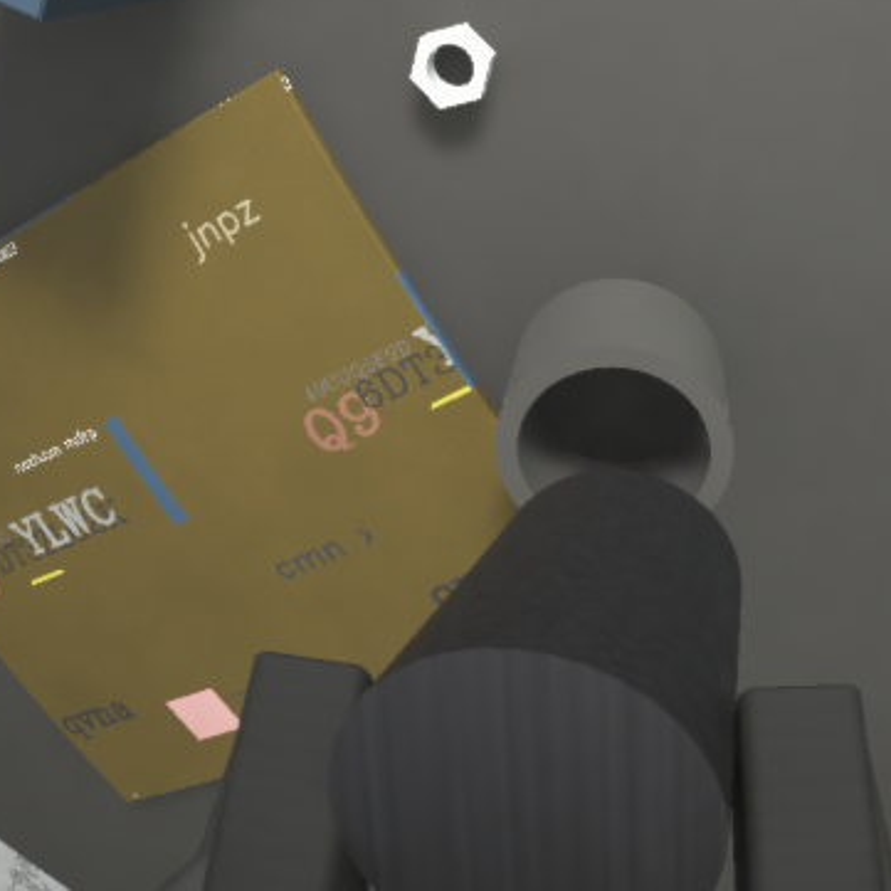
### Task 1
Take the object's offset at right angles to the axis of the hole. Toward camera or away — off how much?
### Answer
4 mm toward the camera.
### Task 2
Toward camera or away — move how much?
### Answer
4 mm away from the camera.
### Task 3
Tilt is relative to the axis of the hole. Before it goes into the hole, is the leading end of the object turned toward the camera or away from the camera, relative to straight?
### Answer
away
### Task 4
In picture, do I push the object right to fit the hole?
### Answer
No
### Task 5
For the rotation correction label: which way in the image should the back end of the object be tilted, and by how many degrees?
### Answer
Right, 6°
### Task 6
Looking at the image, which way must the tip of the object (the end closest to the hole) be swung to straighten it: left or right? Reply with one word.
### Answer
left
